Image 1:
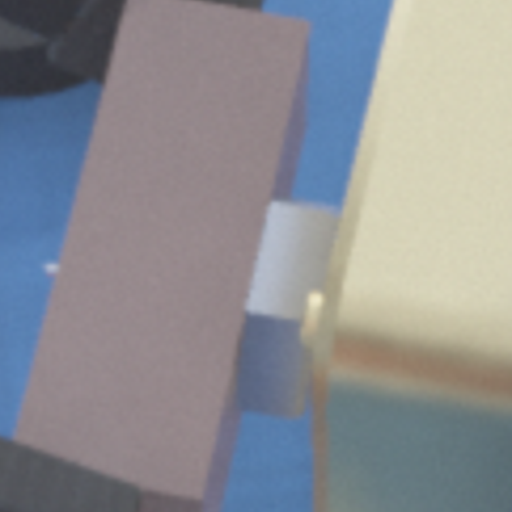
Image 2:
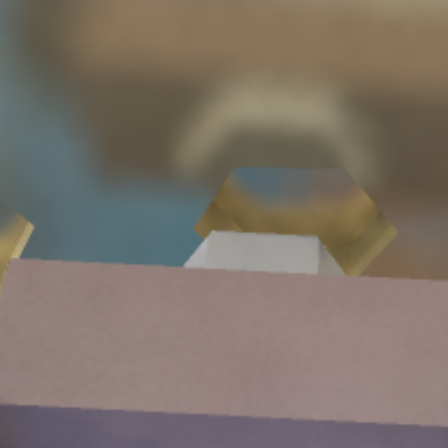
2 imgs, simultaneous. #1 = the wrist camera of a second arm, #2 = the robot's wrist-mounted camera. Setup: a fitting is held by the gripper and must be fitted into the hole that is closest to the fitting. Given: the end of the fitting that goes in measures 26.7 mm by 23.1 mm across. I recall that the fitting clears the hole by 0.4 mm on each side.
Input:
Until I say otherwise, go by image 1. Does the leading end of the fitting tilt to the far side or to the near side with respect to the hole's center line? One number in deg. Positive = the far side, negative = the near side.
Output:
3
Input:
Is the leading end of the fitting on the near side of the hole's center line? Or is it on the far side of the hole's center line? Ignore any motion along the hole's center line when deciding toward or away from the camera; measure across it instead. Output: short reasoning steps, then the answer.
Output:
Image 1: leading end at (324,313), hole at (404,351)
Image 2: leading end at (264,292), hole at (295,230)
Let g be the gap along the axis, d the offset away from image 1's camera, and s the offset downward in image 1
s ≈ -2.5 mm
In image 1 it looks 9.5 mm out along the axis: 1.0 g - 0.07 d = 9.5
In image 2 it looks 8.2 mm out along the axis: 0.76 g + 0.6 d + 0.25 s = 8.2
Solving: g = 9.7 mm, d = 2.5 mm
Answer: far side
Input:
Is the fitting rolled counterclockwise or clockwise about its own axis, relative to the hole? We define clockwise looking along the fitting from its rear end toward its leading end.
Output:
clockwise
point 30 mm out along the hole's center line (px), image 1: (138,301)
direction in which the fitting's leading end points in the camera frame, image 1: [0.98, 0.19, -0.01]
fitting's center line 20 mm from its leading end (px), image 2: (253,421)
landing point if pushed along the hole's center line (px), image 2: (270,235)
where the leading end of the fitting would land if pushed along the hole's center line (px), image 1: (410,329)
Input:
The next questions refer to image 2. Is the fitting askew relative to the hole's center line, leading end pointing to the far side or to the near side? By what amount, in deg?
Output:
far side, 3°
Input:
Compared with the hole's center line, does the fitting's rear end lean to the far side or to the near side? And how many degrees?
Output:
near side, 3°
